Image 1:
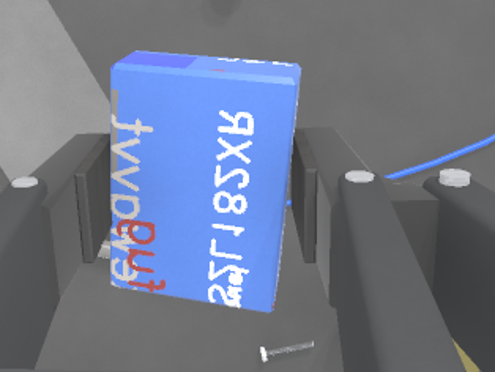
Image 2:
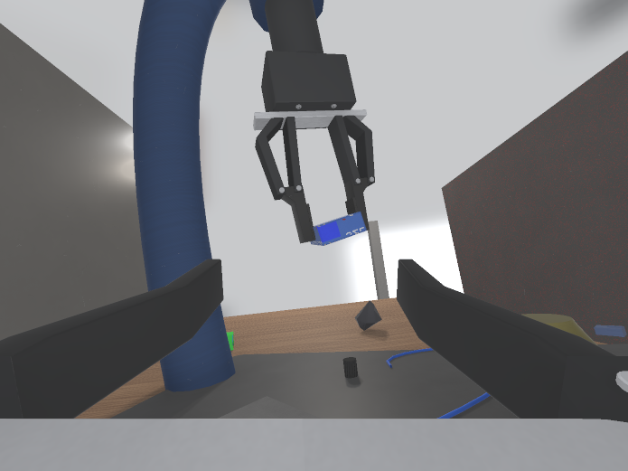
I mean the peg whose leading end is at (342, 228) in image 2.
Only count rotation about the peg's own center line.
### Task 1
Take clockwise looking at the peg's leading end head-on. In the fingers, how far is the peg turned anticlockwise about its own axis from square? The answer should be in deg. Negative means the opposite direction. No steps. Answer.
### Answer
8

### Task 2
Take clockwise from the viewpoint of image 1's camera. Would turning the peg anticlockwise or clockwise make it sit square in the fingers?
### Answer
Anticlockwise

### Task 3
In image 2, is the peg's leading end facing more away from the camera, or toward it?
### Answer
Toward

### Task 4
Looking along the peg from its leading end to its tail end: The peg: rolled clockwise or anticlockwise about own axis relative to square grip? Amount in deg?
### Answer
Anticlockwise, 8 deg
